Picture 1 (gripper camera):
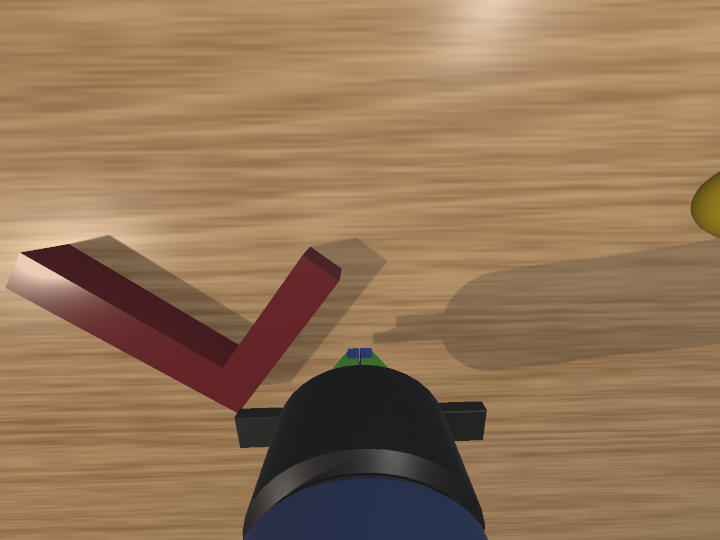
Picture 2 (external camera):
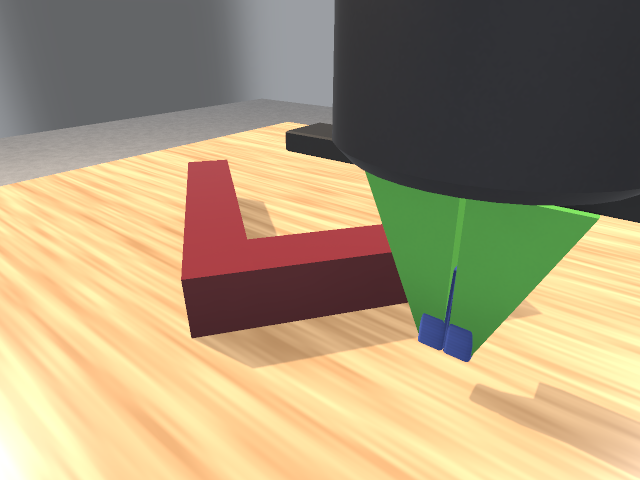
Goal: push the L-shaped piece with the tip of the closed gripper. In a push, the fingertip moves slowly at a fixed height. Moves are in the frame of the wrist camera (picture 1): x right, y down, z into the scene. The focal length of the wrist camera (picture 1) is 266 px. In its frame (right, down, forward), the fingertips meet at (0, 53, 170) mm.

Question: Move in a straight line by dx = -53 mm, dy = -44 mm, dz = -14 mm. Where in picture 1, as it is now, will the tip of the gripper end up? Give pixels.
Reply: (268, 285)

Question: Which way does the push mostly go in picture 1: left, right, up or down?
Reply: left

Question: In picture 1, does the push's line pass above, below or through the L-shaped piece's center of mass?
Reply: Above it

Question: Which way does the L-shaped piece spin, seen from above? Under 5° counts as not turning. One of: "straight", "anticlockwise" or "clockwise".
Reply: anticlockwise
